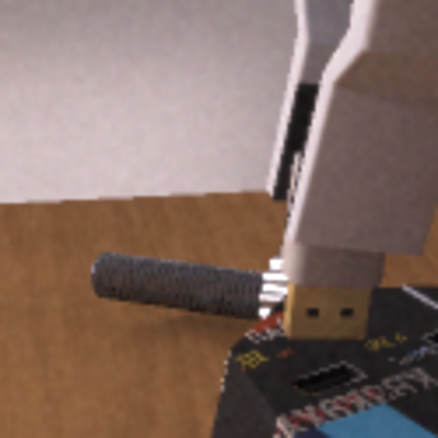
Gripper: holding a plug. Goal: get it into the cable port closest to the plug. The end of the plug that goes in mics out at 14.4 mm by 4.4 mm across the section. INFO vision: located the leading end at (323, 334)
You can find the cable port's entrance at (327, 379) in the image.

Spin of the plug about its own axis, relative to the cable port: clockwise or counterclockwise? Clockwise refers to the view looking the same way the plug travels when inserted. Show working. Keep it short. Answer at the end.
Across its leading end, its midline runs from (284, 334) to (361, 335)
Matched to the cable port, that would run from (296, 343) to (349, 326)
So it's rolled about 34° clockwise
Answer: Clockwise

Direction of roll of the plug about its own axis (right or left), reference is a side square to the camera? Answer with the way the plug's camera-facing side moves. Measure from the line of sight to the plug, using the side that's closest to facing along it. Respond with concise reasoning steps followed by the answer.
Across its leading end, its midline runs from (284, 334) to (361, 335)
Square to the camera, that would run from (284, 329) to (362, 339)
So it's rolled about 16° right
Answer: Right

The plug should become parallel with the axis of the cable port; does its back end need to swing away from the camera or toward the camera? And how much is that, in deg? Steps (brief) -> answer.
Leading end at (323, 334)
10 mm back along its center line: (330, 283)
If it were straight, that would be at (334, 286)
The difference has a component of 1.7 px away from the camera
At about 2.38 px/mm, that's 1.7 / 2.38 = 0.7 mm
Its back end leans asin(0.7 / 10) = 4° that way, so its leading end points toward the camera
Answer: Toward, 4°

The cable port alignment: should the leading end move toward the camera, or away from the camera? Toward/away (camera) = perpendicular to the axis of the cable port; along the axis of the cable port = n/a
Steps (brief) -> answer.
Leading end at (323, 334), cable port at (327, 379)
Gap along the axis ≈ 5.1 mm
Pushed straight in, it lands at (317, 358)
Its miss has a component of 17.6 px away from the camera
Scale that way ≈ 2.58 px/mm
Offset = 17.6 / 2.58 = 6.8 mm
Answer: Toward
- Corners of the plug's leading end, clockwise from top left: (282, 329), (358, 330), (364, 340), (287, 338)
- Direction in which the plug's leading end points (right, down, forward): [-0.11, 0.93, 0.34]
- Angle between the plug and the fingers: 7°
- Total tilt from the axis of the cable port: 7°
